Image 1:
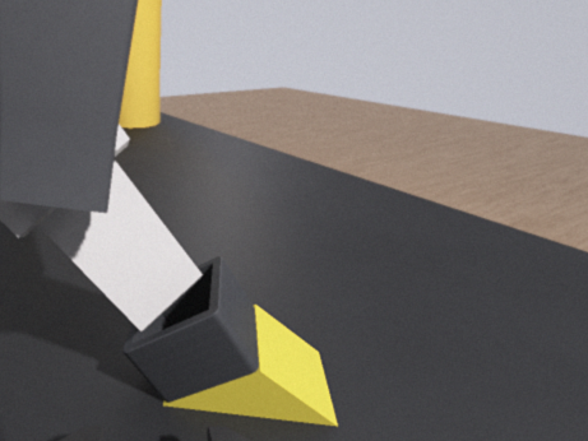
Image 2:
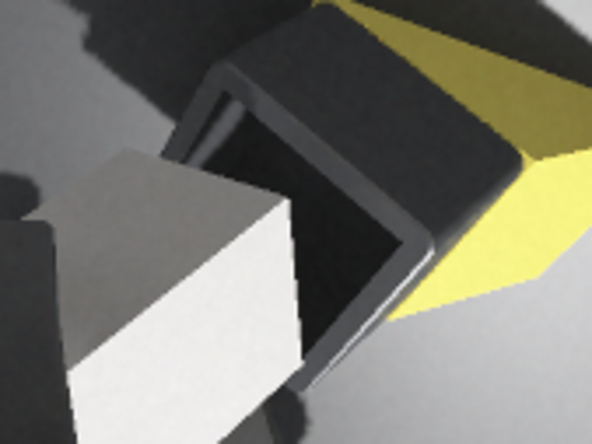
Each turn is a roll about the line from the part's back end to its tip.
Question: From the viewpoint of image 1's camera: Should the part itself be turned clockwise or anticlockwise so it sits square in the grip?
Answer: clockwise
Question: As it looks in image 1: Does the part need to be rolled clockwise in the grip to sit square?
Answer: yes
